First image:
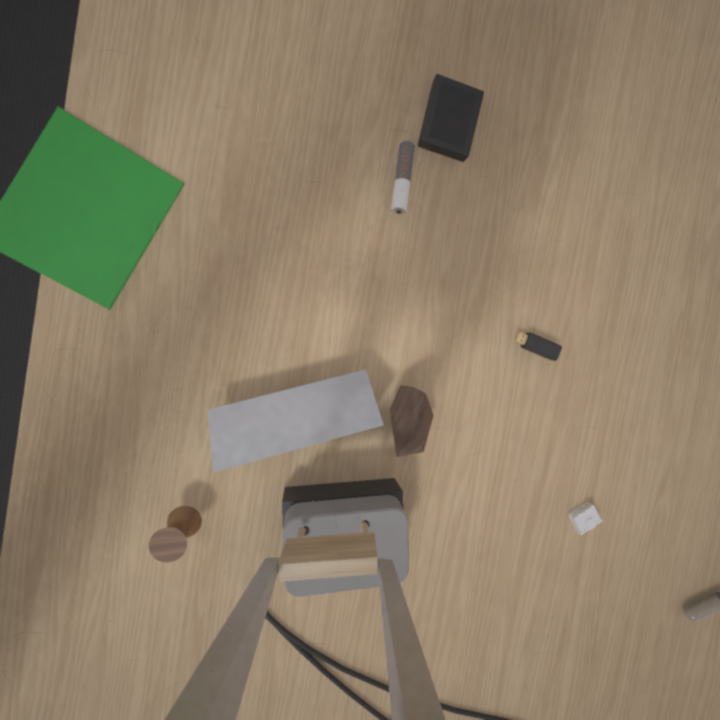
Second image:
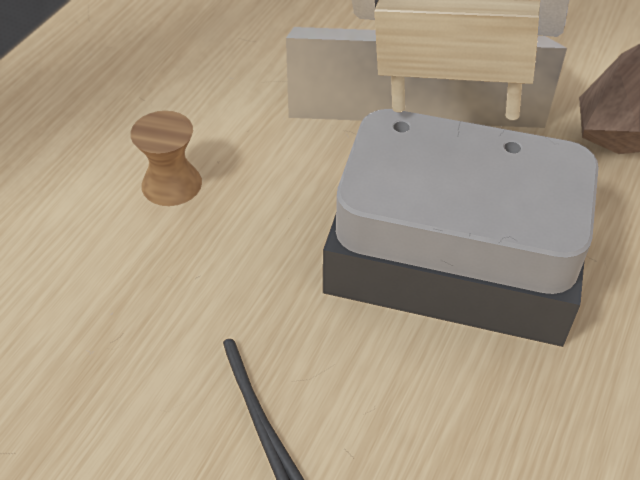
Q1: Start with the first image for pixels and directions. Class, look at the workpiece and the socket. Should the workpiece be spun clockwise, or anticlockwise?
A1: clockwise
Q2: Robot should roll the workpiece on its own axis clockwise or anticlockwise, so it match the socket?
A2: clockwise
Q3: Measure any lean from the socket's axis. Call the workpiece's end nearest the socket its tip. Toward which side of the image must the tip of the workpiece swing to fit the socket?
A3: Left
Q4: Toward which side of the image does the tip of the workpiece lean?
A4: Right
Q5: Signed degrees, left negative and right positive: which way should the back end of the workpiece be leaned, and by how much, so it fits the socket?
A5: +6.5°
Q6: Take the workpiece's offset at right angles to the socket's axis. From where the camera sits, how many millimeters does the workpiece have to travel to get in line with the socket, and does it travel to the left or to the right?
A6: 1.6 mm, to the right
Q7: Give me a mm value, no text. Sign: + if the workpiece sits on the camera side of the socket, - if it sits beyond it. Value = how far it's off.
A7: 3.8
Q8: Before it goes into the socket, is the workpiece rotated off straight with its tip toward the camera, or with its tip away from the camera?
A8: It's rotated with its tip away from the camera.
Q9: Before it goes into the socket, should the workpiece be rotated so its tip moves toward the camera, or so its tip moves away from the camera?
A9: It should be rotated so its tip moves toward the camera.
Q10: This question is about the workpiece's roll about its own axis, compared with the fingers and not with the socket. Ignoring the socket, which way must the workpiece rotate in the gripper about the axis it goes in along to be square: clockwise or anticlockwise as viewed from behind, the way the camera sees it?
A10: clockwise
